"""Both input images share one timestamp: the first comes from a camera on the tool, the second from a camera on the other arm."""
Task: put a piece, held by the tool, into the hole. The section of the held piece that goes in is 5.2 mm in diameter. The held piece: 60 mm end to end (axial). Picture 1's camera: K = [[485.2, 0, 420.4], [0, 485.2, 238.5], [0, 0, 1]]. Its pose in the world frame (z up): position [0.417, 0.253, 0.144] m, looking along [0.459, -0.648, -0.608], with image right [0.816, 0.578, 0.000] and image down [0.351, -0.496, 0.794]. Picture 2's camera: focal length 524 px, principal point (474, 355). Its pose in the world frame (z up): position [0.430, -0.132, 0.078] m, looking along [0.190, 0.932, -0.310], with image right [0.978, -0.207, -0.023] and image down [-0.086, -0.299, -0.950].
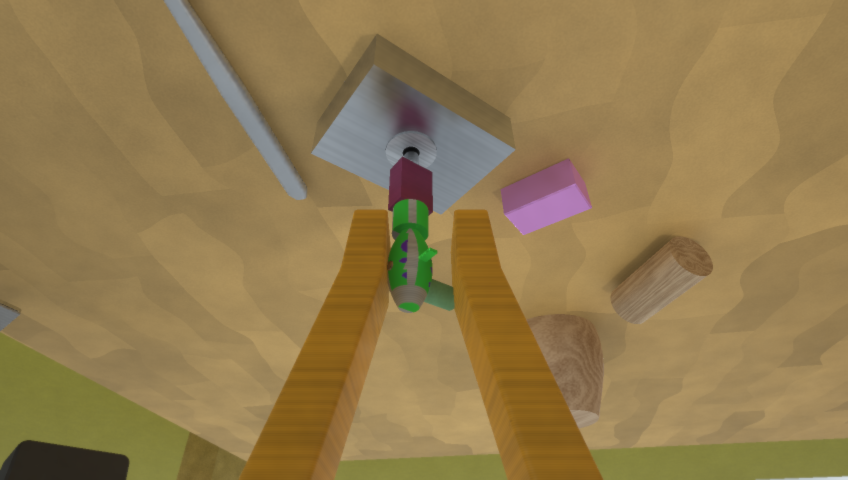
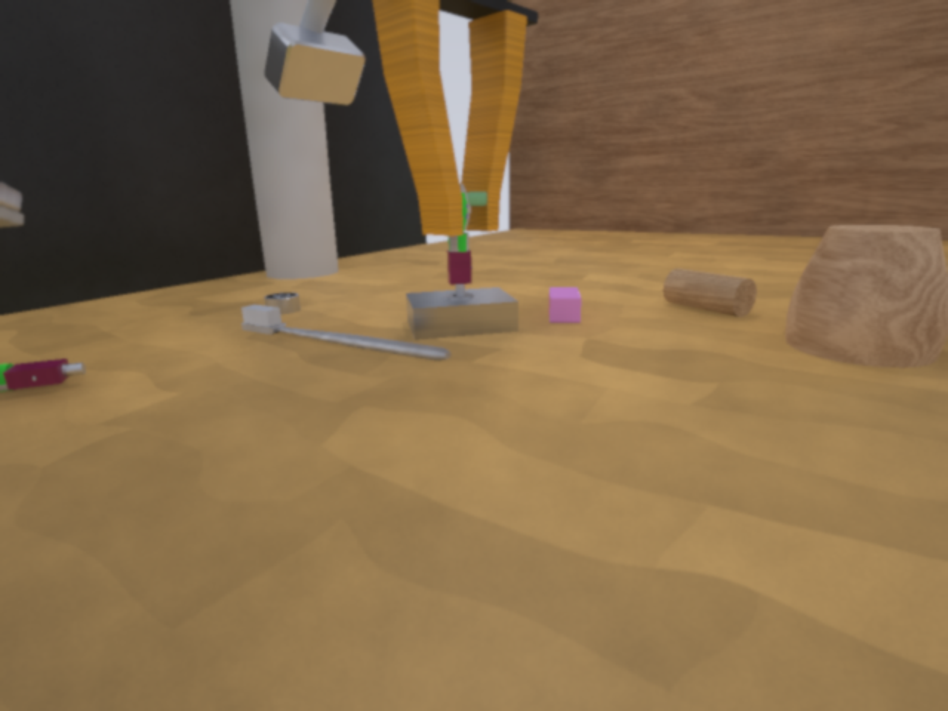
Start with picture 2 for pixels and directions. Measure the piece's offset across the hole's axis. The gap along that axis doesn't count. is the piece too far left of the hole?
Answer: no

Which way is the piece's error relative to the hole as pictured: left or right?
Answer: Right

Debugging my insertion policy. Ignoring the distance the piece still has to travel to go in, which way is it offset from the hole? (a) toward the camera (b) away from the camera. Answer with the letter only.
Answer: a

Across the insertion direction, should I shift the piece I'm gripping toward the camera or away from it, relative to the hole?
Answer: I should shift it away from the camera.
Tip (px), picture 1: (411, 156)
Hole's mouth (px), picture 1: (411, 153)
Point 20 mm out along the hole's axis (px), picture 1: (410, 195)
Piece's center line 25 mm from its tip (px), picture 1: (410, 210)
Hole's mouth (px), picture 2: (458, 295)
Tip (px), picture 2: (460, 295)
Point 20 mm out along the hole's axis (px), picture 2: (457, 259)
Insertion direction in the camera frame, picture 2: [0.02, 0.95, 0.31]
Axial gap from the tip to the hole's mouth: 0.2 mm
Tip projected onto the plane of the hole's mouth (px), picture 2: (460, 295)
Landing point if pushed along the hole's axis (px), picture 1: (411, 156)
